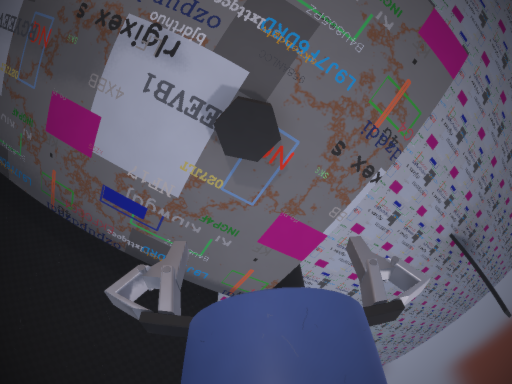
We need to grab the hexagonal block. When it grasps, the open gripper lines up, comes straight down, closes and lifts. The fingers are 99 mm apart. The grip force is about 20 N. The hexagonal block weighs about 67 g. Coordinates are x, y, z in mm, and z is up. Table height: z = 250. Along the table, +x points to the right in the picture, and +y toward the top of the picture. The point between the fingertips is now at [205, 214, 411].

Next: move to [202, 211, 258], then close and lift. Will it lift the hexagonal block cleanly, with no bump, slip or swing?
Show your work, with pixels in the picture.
Open fingertips: [215, 156] and [299, 154]
Their height above the table: 8 mm
Way in: clear.
The fingers overlap it by 13 mm from their tips.
They only catch its edge, so the first finger pushes it aside.
Answer: No.

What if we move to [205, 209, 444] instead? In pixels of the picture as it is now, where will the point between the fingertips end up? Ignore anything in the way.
[273, 298]

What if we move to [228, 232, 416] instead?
[313, 228]
